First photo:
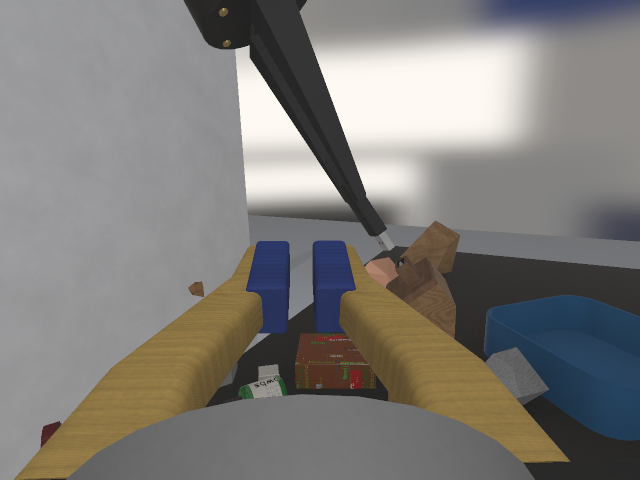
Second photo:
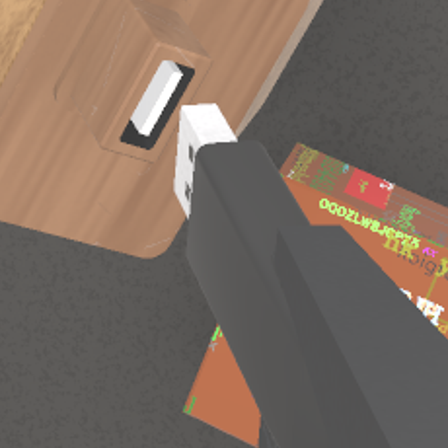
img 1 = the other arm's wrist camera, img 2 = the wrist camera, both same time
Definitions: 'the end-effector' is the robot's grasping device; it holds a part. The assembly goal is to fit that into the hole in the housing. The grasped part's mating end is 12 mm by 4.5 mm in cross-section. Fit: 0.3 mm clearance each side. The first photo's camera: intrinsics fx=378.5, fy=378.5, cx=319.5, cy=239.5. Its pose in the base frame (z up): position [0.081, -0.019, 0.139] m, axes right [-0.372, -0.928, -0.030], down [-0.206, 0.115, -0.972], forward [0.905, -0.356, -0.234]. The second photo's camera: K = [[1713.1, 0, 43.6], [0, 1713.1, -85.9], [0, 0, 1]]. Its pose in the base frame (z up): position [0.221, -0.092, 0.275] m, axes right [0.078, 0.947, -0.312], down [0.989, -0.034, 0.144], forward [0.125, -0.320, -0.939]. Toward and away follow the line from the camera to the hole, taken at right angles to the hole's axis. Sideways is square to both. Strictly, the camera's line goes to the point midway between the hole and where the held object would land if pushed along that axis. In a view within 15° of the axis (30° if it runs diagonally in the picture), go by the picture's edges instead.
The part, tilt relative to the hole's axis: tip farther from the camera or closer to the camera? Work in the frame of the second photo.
farther

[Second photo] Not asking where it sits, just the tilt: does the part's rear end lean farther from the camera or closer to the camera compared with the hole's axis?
closer

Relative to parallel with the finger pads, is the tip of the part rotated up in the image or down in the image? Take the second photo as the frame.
up

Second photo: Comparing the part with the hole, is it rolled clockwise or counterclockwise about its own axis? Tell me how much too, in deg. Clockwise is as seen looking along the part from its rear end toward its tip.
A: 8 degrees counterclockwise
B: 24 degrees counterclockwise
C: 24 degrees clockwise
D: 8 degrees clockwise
B

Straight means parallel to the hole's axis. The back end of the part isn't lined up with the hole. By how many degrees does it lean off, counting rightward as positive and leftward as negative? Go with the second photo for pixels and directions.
-3°

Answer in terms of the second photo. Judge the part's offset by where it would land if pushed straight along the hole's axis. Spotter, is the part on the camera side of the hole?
Yes

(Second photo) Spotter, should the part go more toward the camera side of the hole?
No

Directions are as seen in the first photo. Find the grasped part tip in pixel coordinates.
(388, 248)

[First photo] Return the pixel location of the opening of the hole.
(400, 262)

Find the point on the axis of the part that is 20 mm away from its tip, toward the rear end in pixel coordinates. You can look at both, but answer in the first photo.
(371, 222)

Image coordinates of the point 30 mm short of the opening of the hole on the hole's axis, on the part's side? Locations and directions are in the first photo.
(370, 225)

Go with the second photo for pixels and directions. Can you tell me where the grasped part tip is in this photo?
(194, 146)

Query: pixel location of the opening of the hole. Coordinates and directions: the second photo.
(157, 105)

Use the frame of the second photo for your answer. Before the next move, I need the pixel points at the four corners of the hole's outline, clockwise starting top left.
(163, 58), (197, 69), (151, 150), (117, 141)

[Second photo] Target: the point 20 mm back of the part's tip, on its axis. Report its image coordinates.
(244, 239)

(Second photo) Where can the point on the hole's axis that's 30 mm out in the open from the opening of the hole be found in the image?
(247, 244)

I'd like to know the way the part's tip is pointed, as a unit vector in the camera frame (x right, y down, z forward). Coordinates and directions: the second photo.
[-0.20, -0.39, 0.90]

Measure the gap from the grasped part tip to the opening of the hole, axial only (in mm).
12

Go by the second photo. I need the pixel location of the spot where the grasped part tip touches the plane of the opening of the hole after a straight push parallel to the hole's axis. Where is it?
(161, 96)

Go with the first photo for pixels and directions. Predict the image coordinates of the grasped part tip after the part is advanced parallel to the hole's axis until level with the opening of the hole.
(400, 263)
